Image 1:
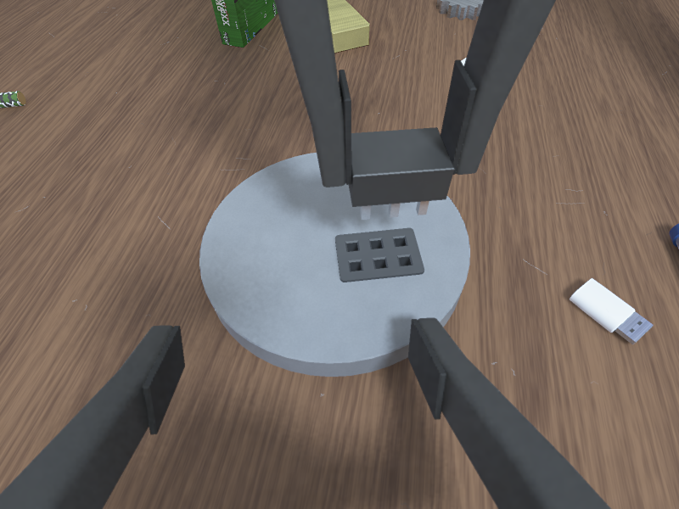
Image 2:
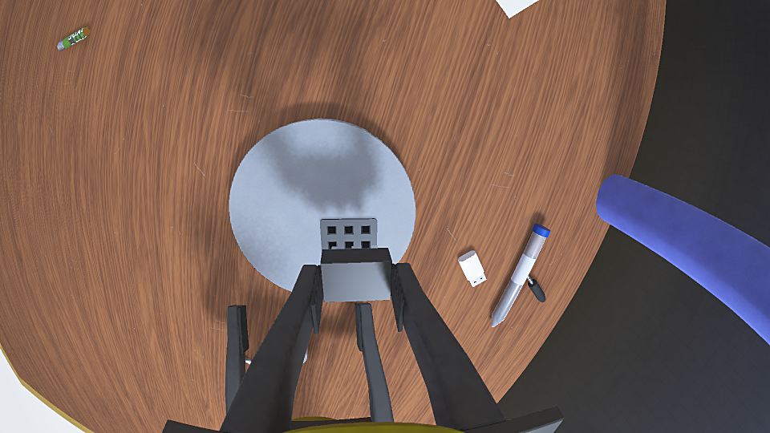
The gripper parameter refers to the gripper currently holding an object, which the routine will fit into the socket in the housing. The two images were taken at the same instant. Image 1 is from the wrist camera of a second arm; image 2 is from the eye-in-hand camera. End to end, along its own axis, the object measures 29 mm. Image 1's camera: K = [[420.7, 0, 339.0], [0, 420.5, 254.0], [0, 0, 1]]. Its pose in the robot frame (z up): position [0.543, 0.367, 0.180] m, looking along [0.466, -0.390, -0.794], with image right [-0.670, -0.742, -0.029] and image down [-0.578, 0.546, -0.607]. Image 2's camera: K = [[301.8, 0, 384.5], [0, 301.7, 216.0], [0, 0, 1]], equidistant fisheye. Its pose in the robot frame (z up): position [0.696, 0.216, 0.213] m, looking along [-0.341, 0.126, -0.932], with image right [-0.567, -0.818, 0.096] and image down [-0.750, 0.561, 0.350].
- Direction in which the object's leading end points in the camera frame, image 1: [0.00, 0.61, 0.79]

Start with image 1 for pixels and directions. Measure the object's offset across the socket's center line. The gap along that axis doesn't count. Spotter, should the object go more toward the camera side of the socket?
Yes

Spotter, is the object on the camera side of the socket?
No
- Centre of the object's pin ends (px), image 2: (354, 257)
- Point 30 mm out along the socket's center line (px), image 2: (348, 257)
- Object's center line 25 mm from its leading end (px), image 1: (396, 158)
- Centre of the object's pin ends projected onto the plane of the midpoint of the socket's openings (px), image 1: (386, 249)
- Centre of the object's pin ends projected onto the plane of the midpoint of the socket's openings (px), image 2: (354, 235)
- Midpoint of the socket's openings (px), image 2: (348, 237)
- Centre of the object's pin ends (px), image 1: (390, 204)
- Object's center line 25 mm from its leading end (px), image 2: (356, 279)
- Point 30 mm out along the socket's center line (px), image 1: (381, 210)
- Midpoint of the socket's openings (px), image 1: (378, 253)
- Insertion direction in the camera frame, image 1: [0.03, 0.61, 0.79]
